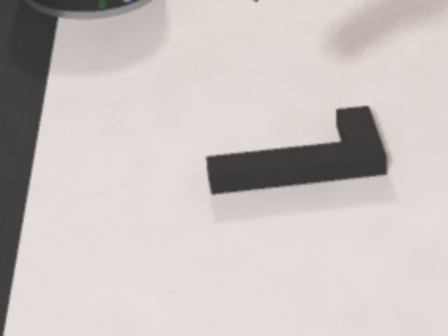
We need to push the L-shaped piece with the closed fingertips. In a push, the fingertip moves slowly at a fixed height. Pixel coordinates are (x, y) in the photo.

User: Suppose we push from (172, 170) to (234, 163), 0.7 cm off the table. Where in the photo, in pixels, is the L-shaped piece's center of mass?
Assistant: (312, 156)

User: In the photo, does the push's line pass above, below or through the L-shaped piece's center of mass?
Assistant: Through it

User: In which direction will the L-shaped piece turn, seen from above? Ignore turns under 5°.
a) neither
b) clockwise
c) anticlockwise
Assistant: a
